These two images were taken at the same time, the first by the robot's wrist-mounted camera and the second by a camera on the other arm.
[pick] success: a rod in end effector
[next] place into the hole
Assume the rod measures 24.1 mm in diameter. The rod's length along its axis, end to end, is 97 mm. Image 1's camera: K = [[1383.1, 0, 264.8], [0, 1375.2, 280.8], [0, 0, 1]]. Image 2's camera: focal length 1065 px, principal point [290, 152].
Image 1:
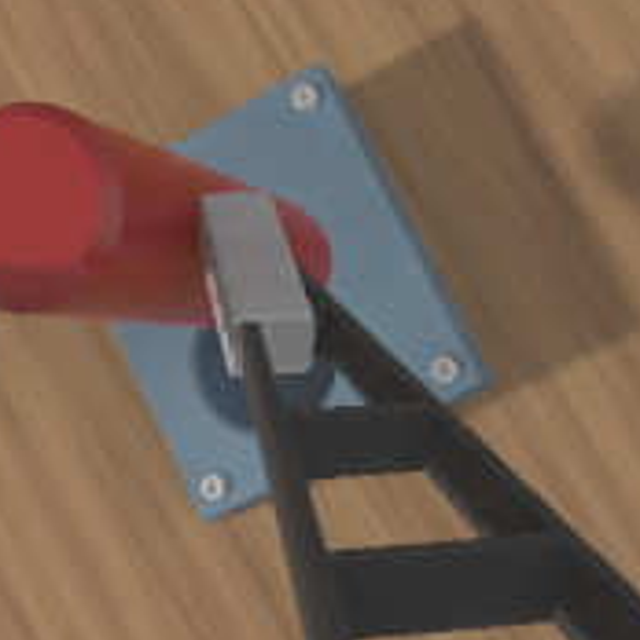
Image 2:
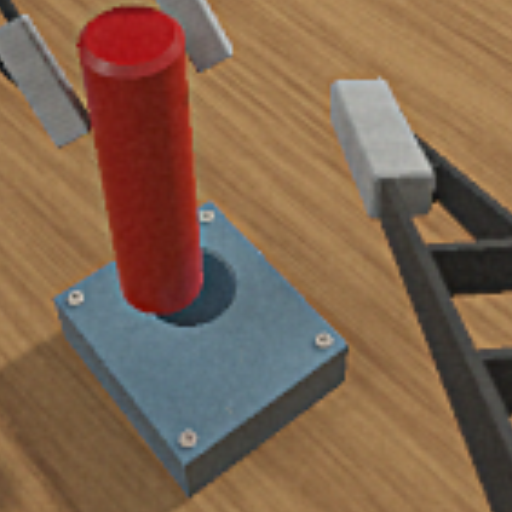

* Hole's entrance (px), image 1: [265, 358]
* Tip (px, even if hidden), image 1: [268, 264]
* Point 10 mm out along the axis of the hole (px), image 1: [250, 356]
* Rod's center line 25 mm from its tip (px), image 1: [223, 254]
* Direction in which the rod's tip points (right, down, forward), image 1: [0.29, 0.06, 0.96]
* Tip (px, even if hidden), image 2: [161, 283]
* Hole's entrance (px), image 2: [188, 285]
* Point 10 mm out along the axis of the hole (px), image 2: [186, 268]
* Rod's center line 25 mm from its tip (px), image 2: [155, 231]
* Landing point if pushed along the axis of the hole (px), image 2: [169, 332]
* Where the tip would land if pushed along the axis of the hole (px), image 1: [306, 279]
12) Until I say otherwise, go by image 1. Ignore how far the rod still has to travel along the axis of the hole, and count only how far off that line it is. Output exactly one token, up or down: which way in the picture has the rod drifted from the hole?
up
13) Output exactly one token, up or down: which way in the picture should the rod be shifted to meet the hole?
down
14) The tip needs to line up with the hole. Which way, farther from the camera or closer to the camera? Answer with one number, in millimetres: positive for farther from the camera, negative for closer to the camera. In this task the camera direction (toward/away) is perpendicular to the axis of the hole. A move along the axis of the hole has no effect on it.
+4
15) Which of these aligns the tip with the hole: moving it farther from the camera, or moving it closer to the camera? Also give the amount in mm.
4 mm farther
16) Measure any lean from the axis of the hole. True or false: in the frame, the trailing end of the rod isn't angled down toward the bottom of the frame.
False
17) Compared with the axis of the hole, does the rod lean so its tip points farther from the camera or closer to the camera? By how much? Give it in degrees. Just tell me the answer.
0 deg
